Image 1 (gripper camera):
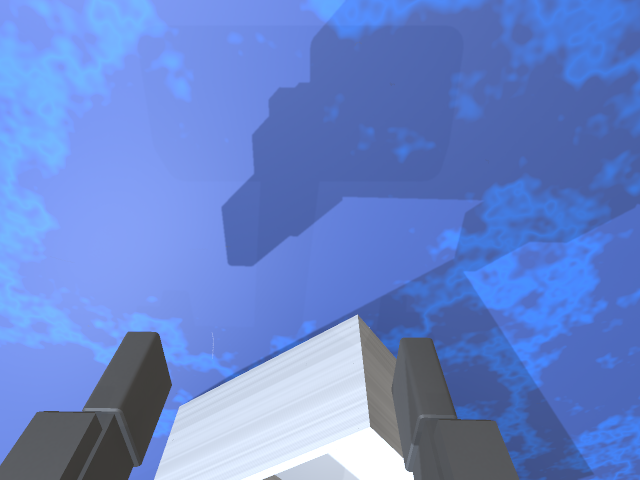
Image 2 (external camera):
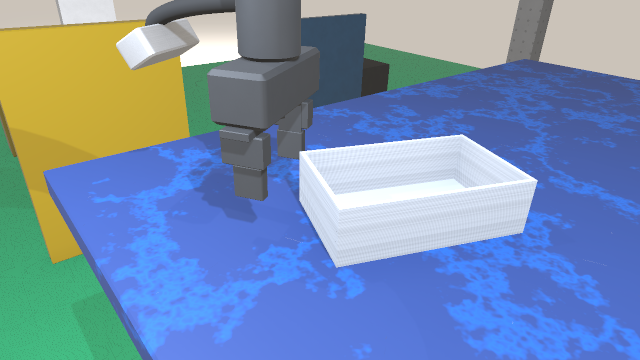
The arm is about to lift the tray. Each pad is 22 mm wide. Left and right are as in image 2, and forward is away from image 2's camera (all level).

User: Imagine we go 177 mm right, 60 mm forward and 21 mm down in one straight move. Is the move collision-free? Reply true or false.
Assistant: false
